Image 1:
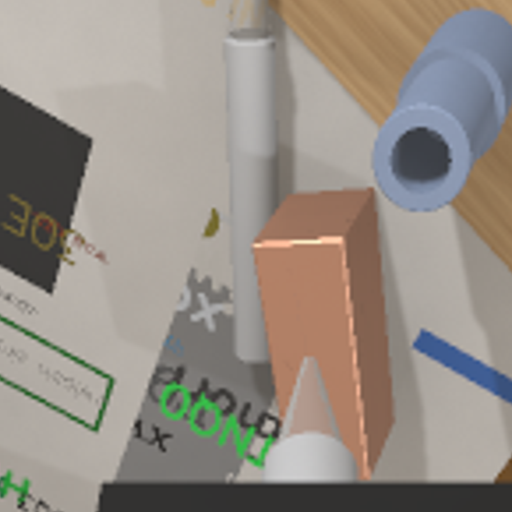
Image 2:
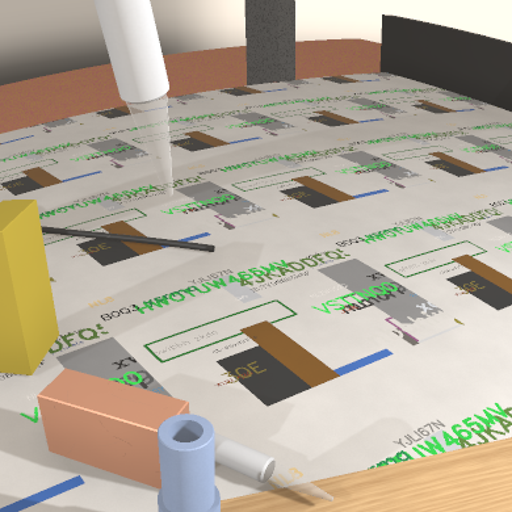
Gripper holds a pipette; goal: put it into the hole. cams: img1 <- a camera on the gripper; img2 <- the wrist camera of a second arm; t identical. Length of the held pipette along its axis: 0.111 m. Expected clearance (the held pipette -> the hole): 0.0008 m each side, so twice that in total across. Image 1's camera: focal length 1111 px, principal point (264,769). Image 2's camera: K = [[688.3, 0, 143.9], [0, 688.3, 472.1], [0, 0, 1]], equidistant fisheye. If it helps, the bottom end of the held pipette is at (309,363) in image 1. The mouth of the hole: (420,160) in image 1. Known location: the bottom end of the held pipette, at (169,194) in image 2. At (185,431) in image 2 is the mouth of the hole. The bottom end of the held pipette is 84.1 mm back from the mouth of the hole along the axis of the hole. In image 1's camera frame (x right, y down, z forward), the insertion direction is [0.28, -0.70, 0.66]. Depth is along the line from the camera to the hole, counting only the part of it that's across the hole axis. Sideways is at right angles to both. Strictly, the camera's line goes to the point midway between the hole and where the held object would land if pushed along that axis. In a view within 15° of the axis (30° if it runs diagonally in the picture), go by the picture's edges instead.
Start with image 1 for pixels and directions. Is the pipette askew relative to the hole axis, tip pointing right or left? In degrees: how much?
12° left
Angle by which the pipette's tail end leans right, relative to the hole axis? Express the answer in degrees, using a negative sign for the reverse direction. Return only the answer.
12
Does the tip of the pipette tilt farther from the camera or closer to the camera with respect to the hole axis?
farther
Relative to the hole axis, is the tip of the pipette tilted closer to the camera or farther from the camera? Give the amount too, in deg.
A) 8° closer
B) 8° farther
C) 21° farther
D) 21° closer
B
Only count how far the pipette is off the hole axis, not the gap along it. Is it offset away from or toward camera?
Away
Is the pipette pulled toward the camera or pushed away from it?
pushed
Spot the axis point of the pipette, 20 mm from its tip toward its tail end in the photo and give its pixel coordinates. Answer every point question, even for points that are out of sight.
(309,429)
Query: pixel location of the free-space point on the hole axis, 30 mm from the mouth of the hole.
(388,217)
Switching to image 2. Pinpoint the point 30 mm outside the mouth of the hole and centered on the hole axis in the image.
(182,358)
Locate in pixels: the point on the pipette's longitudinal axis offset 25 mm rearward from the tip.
(150,116)
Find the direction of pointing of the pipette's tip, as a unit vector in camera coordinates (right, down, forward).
[0.21, 0.54, 0.82]
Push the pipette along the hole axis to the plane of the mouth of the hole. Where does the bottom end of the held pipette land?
(182,429)
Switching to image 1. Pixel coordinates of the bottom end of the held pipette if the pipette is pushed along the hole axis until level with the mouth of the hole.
(420,167)
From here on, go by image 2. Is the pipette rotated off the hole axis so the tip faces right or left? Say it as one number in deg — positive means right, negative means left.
8
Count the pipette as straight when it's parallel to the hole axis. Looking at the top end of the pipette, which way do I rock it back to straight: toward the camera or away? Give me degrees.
Away from the camera, 13°
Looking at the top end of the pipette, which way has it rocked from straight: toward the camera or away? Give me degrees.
Toward the camera, 13°
